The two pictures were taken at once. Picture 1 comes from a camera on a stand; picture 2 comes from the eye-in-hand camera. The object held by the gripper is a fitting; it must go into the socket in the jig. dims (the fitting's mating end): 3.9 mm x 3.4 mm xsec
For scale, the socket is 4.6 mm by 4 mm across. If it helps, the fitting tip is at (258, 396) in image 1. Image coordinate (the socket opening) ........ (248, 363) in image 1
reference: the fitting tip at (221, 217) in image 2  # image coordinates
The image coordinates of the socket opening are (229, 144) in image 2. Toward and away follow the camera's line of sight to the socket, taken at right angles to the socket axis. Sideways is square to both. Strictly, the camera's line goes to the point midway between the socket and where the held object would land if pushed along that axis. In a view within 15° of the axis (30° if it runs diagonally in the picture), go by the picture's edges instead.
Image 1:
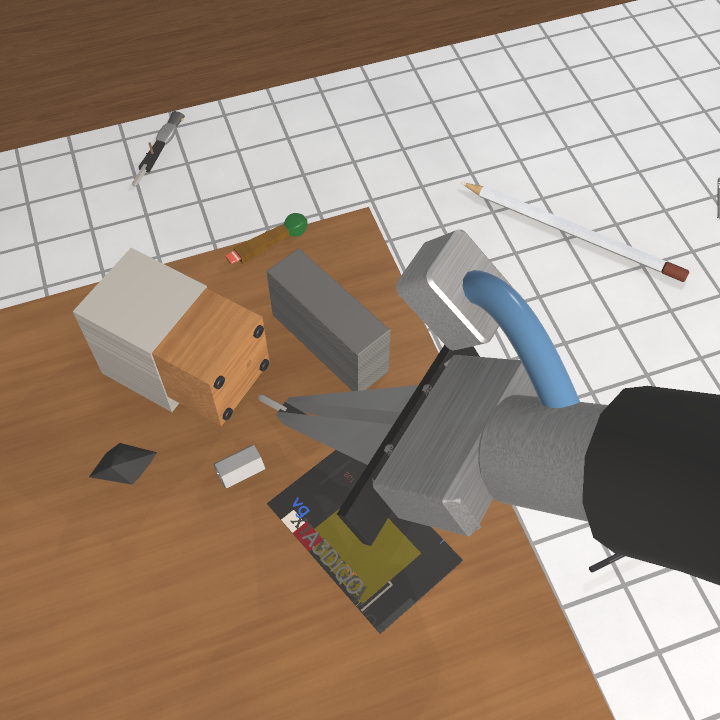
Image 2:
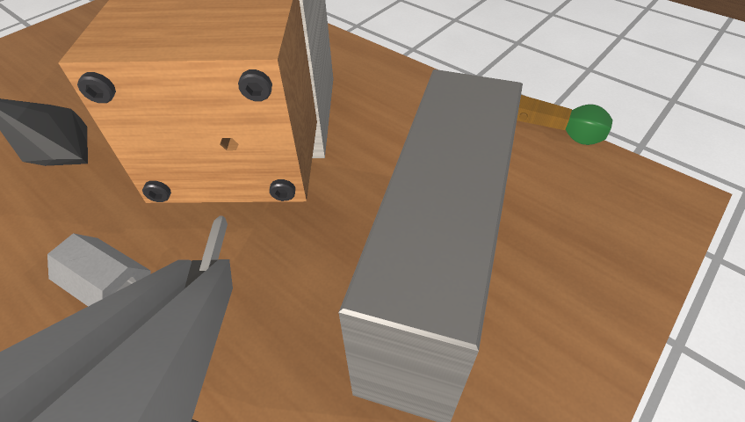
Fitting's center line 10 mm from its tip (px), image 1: (274, 404)
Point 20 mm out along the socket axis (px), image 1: (282, 381)
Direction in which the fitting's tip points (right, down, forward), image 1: [-0.86, -0.44, 0.26]
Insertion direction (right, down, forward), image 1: [-0.86, -0.44, 0.26]
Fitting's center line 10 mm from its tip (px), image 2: (212, 249)
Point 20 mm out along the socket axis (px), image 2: (209, 208)
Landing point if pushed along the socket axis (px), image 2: (227, 196)
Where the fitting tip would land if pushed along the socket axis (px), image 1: (246, 389)
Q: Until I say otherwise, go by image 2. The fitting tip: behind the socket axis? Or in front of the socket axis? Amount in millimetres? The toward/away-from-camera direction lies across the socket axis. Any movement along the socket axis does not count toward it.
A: 19.1 mm behind
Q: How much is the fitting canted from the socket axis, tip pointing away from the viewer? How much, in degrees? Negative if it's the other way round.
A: 0
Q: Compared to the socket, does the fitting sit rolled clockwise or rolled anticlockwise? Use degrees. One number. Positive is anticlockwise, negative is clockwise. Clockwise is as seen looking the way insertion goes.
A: 1
